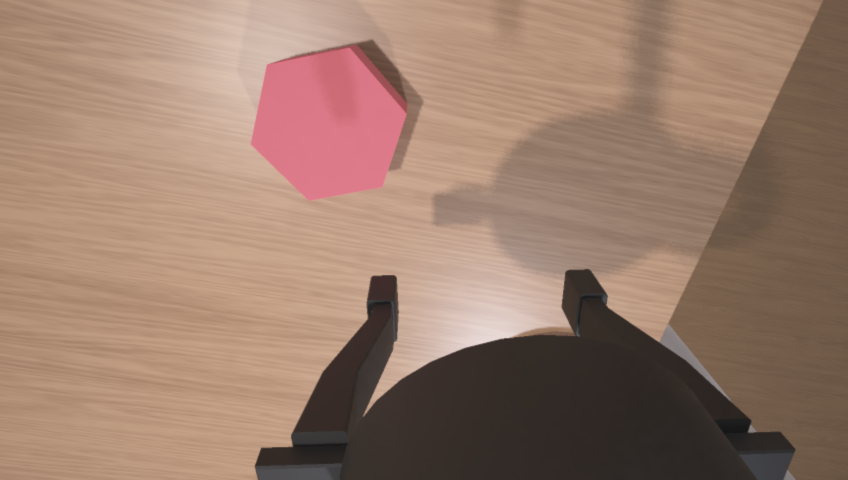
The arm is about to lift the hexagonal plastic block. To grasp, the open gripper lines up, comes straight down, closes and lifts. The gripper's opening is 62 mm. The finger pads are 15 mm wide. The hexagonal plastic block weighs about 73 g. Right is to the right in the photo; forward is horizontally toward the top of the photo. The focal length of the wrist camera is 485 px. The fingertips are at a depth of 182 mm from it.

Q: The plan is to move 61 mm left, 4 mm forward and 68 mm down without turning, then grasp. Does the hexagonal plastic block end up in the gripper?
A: No.

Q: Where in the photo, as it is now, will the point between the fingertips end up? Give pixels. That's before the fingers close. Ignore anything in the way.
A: [342, 214]

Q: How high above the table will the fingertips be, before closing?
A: 13 mm

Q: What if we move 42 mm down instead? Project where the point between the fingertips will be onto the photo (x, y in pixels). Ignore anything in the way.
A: [469, 244]

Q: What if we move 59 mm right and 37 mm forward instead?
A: [657, 198]

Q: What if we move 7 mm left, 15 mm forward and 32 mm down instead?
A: [455, 222]

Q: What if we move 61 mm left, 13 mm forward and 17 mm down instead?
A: [322, 243]
